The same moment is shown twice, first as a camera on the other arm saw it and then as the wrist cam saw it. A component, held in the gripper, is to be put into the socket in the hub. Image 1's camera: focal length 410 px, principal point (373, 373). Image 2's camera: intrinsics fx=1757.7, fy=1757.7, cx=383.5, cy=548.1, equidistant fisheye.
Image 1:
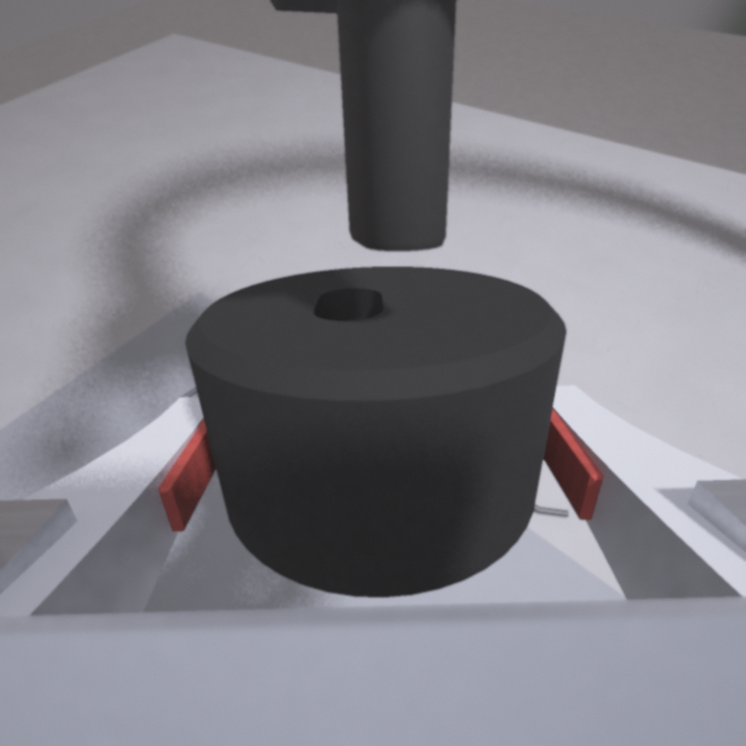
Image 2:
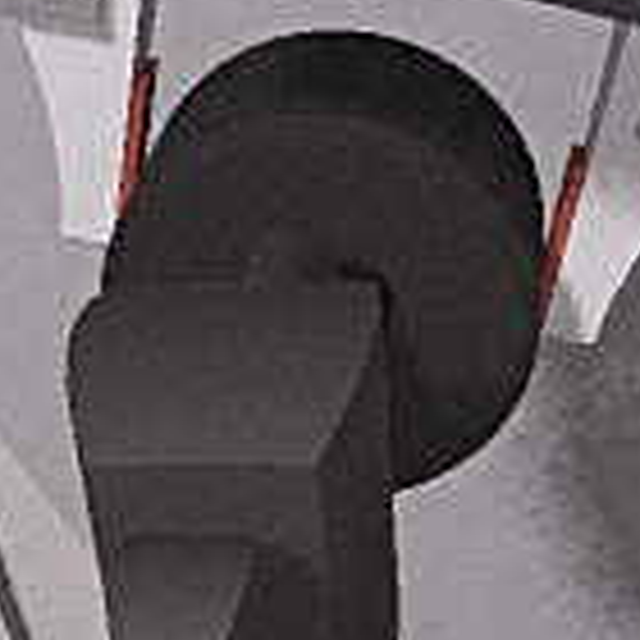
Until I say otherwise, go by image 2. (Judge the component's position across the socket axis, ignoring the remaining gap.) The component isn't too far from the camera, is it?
No, it isn't.
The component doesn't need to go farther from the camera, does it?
Yes, it does.
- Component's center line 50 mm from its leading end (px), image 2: (224, 560)
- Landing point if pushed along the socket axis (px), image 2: (309, 245)
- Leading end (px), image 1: (394, 240)
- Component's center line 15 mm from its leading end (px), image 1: (392, 83)
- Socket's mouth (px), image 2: (347, 325)
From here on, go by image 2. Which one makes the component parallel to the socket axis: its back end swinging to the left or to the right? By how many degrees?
0.0 degrees
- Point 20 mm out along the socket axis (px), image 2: (327, 416)
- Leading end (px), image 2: (298, 285)
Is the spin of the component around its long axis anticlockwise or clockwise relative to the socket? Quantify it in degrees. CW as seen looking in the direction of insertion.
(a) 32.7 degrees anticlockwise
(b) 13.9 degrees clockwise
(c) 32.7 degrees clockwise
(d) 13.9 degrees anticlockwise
d
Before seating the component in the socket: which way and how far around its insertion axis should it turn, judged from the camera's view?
clockwise 13.9°
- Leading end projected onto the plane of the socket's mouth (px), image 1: (394, 322)
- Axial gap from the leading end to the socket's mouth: 10 mm
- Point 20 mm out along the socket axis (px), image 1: (340, 146)
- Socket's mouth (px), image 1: (349, 302)
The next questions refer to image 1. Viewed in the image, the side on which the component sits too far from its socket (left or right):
Right
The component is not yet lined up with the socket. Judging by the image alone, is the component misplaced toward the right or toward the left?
Toward the right
